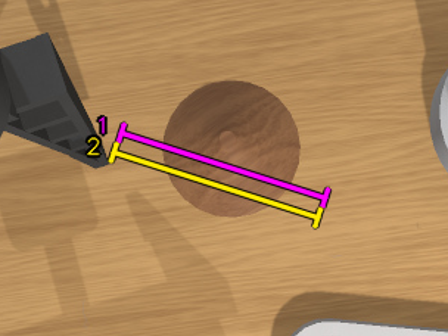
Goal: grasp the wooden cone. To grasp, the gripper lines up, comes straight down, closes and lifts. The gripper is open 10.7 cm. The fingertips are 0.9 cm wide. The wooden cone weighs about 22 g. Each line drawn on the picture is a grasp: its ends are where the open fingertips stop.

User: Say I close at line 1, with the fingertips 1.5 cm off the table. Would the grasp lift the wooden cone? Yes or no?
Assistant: No
